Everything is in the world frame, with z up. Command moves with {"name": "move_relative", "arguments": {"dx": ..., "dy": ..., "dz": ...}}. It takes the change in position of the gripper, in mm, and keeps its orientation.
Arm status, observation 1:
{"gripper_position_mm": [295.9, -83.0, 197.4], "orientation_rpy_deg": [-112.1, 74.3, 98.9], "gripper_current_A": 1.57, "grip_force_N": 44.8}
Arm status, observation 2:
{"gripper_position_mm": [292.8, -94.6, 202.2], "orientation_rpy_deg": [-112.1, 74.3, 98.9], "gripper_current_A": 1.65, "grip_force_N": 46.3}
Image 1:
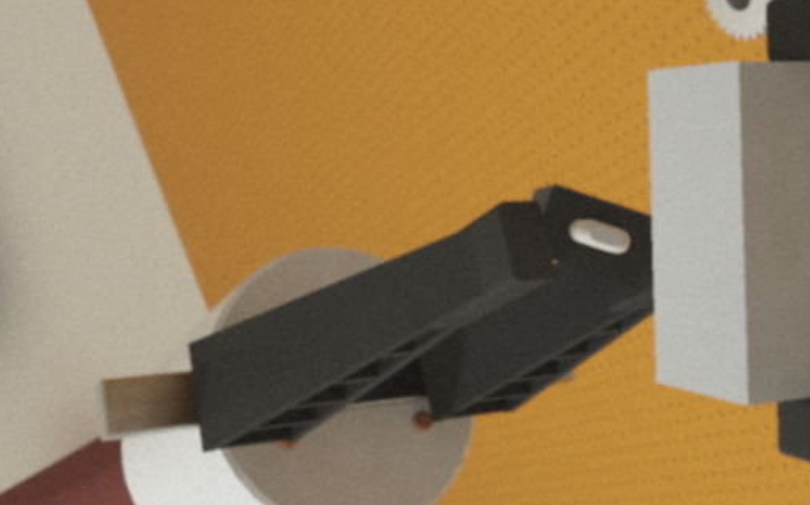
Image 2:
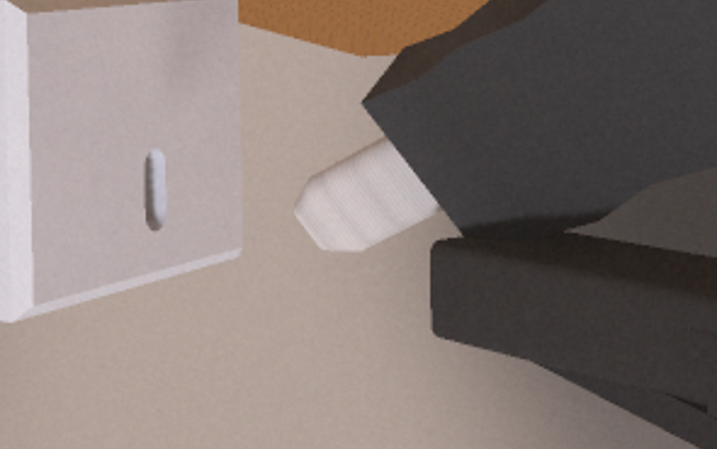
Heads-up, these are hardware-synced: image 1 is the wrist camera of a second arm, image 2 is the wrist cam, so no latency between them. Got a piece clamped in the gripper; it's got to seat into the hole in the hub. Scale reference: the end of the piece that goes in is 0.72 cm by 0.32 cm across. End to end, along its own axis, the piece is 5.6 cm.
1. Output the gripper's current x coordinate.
292.8

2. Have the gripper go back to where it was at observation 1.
{"name": "move_relative", "arguments": {"dx": 3.1, "dy": 11.6, "dz": -4.8}}
